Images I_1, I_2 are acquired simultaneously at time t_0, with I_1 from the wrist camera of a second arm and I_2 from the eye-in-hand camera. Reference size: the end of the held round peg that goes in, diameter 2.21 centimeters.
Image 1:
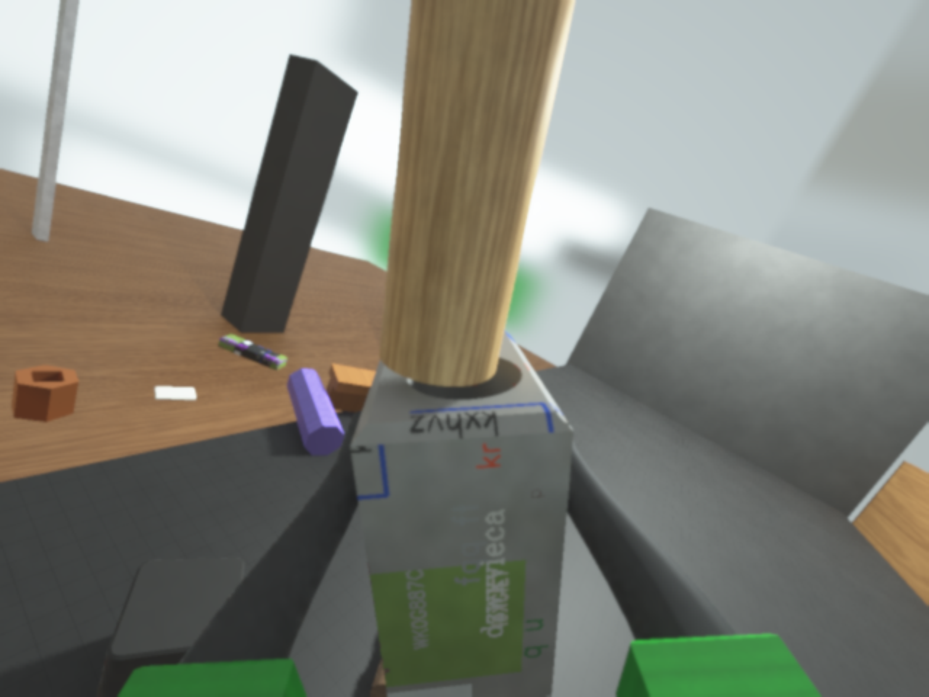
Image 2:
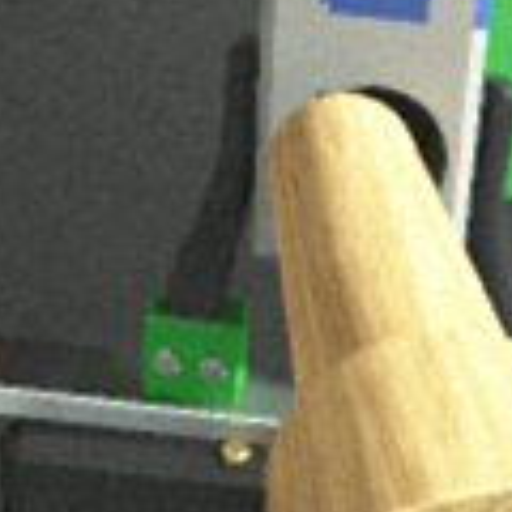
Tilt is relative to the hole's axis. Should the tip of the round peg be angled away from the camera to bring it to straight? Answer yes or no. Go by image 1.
no

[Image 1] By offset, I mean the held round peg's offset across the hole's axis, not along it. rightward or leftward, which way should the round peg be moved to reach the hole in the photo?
rightward

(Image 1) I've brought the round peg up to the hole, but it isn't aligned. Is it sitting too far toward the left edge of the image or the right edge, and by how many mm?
The left edge, 4.9 mm

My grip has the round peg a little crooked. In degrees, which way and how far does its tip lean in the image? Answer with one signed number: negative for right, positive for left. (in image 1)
11°

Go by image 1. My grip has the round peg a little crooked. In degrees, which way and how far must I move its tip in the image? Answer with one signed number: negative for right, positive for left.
-11°

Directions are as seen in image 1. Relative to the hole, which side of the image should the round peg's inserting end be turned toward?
Right
